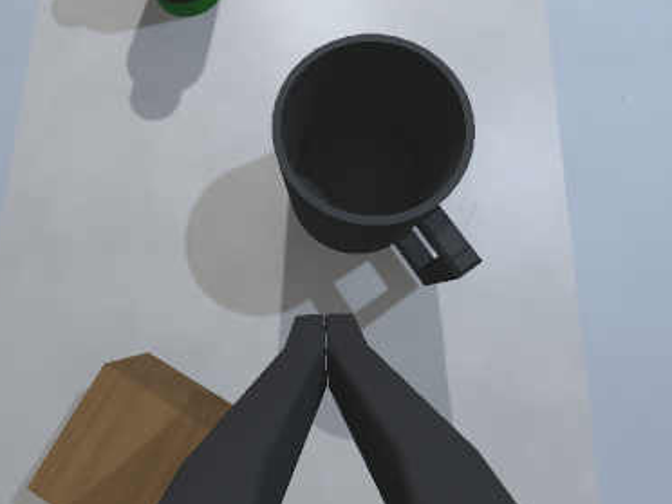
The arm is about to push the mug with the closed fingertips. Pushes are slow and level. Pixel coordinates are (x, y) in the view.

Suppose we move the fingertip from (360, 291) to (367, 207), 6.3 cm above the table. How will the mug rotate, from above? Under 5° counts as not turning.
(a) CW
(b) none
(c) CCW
b
